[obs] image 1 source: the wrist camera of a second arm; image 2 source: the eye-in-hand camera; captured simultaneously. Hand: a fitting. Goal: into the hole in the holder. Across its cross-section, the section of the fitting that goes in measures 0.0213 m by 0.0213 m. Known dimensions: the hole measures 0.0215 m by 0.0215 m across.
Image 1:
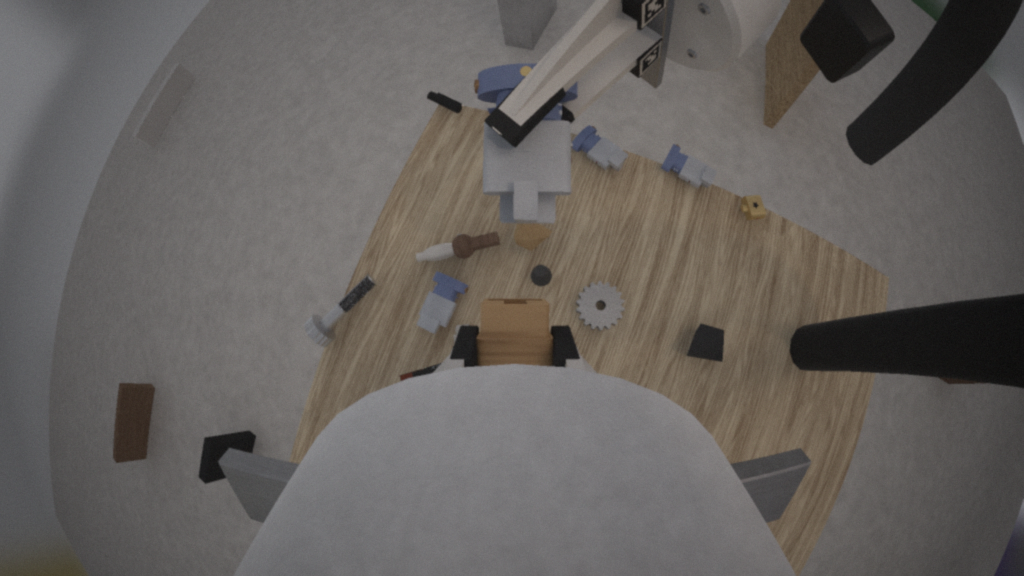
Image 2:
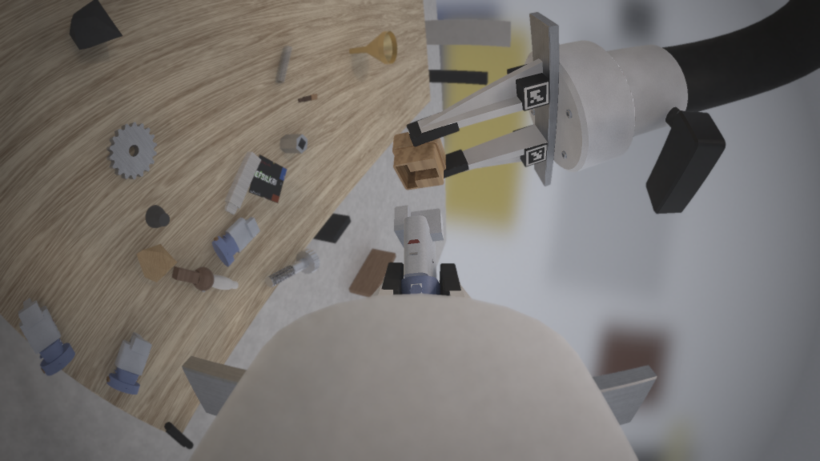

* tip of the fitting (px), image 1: (526, 221)
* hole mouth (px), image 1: (514, 301)
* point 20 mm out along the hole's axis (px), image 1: (514, 248)
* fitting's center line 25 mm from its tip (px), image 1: (527, 156)
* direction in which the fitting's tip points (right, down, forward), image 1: [-0.01, 0.99, 0.11]
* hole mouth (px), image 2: (419, 175)
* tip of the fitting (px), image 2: (420, 214)
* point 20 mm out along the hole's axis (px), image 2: (418, 204)
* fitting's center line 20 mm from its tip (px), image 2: (421, 250)
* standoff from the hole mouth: 29.7 mm
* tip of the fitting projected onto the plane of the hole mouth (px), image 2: (421, 169)
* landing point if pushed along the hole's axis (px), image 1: (526, 301)
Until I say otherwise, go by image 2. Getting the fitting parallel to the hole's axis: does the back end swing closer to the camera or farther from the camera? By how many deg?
1 degree farther
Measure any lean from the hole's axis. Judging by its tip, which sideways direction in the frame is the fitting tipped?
Left
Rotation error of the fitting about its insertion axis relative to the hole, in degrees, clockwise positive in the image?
+4
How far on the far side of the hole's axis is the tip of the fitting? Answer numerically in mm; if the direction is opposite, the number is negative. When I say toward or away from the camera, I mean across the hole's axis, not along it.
-5.0
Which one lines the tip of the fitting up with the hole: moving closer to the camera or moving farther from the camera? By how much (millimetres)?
5.0 mm farther
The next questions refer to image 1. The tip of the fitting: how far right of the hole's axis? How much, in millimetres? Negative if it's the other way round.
4.5
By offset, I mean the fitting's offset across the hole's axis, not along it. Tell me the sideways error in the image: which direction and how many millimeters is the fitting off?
Right, 4.5 mm
